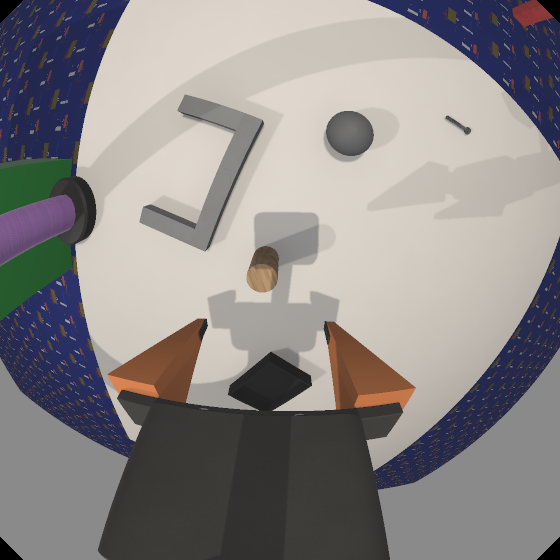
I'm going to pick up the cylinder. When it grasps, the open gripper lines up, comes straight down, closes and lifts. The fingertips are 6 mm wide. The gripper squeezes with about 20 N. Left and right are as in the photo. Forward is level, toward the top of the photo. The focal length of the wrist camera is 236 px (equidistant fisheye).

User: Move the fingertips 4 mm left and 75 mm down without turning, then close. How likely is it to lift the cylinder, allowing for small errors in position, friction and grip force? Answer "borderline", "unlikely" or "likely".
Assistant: likely
